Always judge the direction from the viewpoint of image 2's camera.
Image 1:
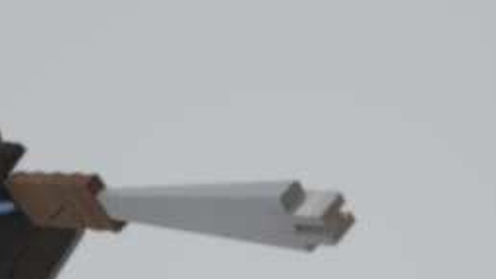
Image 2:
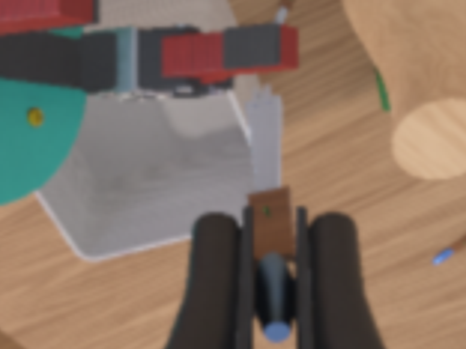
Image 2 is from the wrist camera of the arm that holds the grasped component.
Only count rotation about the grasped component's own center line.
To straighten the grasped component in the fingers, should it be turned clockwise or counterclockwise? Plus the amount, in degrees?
clockwise, 12.6°

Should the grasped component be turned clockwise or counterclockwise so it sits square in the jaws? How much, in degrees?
clockwise, 12.6°
